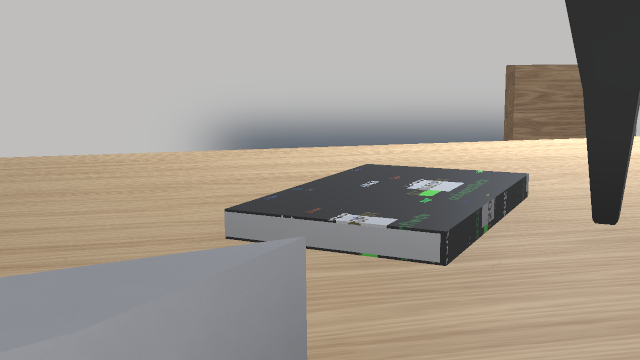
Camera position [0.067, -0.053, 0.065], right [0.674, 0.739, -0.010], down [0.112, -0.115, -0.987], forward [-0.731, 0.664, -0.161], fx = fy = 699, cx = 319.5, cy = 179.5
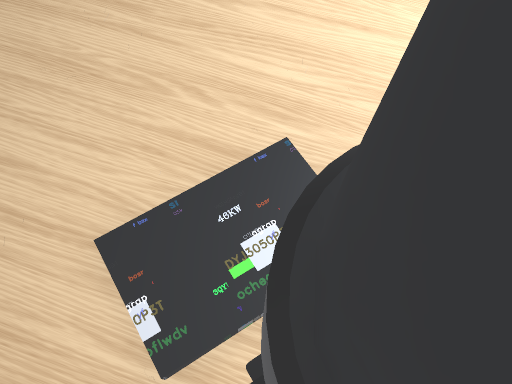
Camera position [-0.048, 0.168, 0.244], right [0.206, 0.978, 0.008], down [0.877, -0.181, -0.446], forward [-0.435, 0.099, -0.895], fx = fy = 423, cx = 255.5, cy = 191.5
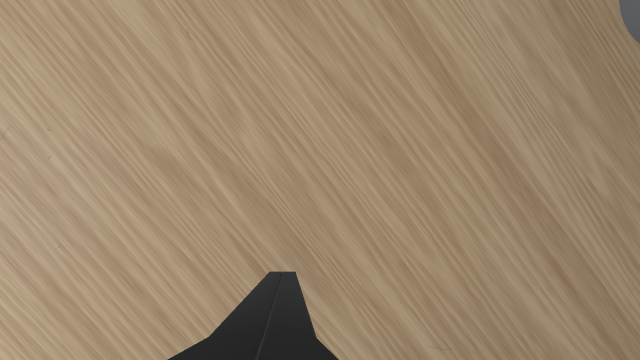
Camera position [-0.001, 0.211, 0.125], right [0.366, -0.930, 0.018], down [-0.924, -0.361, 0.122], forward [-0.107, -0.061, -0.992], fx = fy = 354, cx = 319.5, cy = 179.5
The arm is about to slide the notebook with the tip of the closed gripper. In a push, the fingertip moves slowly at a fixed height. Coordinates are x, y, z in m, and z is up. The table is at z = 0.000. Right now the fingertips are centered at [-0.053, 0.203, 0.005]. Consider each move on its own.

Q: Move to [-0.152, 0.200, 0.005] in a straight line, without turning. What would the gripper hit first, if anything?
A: The notebook

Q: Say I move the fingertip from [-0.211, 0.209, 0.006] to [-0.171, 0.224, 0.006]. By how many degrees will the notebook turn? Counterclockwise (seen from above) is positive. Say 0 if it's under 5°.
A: -15

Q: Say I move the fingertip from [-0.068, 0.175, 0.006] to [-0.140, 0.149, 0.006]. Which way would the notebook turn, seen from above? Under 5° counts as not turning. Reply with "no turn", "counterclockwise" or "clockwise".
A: clockwise

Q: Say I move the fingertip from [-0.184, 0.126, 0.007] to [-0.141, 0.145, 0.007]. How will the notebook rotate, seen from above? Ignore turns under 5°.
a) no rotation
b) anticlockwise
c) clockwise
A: b

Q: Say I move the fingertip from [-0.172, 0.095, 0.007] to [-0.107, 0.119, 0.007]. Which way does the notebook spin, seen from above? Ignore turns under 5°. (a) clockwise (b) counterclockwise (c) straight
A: b

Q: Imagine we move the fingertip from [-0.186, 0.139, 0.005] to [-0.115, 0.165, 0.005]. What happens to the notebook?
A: It slides, and turns counterclockwise by about 20° (seen from above).

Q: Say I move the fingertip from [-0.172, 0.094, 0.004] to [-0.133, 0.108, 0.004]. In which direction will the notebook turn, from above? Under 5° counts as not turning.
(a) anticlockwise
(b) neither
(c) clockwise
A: a

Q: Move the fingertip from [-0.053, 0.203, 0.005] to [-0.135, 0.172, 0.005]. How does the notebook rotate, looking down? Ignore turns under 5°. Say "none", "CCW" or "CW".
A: none

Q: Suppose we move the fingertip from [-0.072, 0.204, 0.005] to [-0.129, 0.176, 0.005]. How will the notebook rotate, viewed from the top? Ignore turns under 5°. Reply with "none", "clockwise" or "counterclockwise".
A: none

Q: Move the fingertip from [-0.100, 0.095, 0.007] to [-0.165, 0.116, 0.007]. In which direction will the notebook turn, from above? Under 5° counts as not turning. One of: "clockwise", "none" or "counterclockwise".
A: clockwise

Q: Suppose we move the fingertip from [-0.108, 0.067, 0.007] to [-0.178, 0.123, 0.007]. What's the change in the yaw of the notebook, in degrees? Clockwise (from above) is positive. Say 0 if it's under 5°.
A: 25
